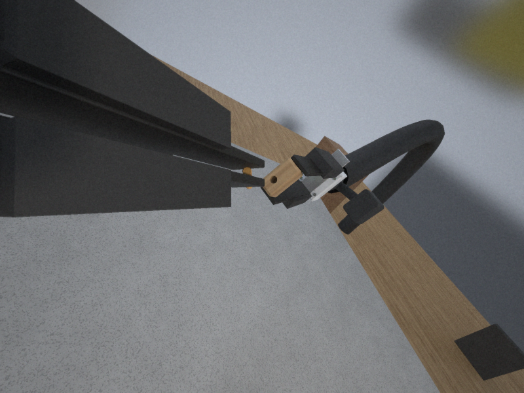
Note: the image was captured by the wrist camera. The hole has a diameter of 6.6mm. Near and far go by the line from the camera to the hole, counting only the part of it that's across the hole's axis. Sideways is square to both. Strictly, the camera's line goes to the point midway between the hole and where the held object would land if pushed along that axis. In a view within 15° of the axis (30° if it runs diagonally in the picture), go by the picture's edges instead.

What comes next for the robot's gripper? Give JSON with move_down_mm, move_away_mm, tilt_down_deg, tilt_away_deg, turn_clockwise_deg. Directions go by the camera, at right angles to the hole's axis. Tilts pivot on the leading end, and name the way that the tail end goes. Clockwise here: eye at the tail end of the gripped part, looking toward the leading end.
{"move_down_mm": -11.1, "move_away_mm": -3.3, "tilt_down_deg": 16, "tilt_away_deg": 15, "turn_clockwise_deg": 0}
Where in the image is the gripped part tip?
[249, 185]
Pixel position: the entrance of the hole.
[273, 179]
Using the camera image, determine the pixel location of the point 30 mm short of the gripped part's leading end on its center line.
[247, 171]
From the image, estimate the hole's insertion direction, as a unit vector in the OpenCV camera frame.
[0.32, 0.06, 0.95]
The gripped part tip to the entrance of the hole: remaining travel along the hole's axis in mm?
Hard to tell from this far: about 24 to 45 mm. A closer look would help.
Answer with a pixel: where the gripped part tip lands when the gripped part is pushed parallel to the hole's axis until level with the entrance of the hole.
[265, 190]
